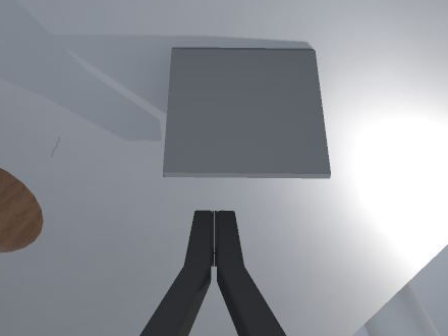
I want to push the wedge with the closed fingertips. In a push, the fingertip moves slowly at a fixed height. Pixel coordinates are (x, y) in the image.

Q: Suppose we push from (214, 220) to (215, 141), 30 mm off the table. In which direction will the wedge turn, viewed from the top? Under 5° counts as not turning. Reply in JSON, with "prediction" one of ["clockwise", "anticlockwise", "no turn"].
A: {"prediction": "clockwise"}
